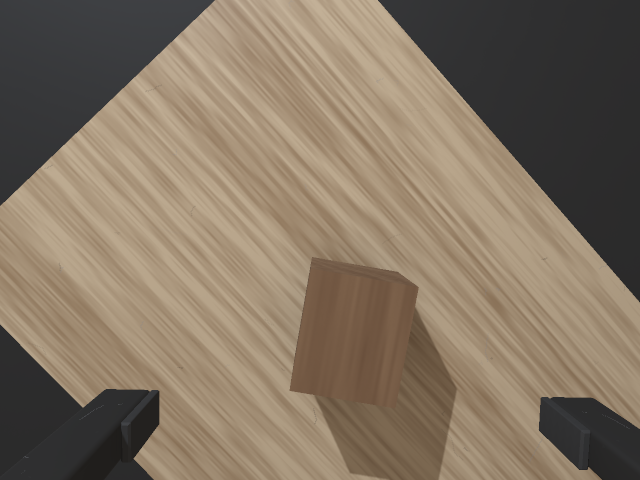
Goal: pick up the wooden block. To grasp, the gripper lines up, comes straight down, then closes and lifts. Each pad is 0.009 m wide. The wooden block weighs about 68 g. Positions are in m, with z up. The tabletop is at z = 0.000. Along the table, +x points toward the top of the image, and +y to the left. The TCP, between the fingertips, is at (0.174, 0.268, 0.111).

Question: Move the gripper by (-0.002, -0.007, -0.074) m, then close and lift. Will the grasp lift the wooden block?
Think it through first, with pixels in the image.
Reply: Open fingertips: (240, 331) and (463, 336)
Their height above the table: 0.037 m
Way in: clear.
The fingers overlap it by 0.008 m from their tips.
Width at the pads: 0.048 m
Once gripped, the pads press on it about 10° from head-on.
Weight: about 68 g
Center of mass: (349, 324), 0.000 m horizontally from the middle of where it's gripped
The pads can hold that.
Answer: Yes.

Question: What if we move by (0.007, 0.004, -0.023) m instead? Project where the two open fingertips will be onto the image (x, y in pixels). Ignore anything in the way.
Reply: (176, 351) and (488, 357)
